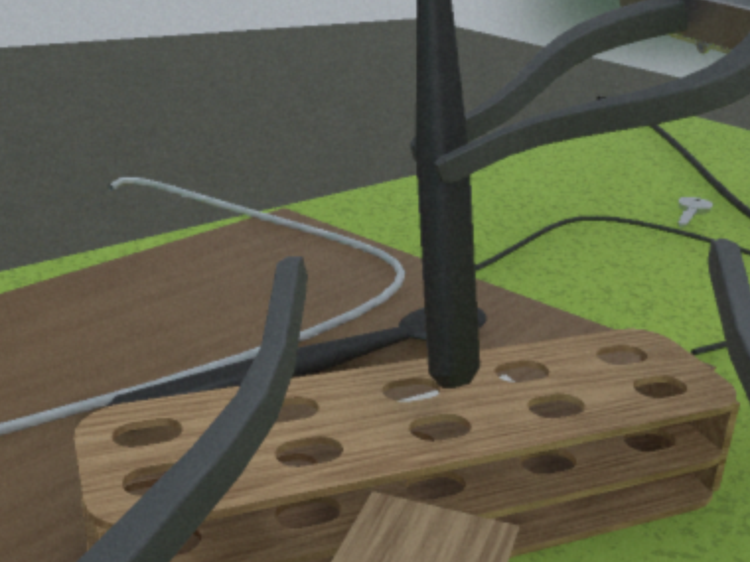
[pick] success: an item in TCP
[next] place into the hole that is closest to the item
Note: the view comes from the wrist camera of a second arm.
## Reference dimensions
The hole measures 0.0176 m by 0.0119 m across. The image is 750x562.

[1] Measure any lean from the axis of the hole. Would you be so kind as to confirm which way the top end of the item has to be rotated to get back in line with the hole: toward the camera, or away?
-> Toward
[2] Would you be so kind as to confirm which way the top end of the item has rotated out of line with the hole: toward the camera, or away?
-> Away
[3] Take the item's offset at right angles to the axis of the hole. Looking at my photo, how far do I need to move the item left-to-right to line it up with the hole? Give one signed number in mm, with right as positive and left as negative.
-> -3 mm
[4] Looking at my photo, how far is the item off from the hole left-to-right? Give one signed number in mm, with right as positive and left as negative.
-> +3 mm
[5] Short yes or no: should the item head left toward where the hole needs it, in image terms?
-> Yes
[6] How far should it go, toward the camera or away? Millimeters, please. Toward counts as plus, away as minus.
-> -4 mm
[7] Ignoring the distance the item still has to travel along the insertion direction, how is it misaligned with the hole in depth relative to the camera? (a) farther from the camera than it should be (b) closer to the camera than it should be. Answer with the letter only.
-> b
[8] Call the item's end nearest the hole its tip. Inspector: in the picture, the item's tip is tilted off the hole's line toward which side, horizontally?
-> Right
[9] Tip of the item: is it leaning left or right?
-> Right.
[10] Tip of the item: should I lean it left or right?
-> Left.
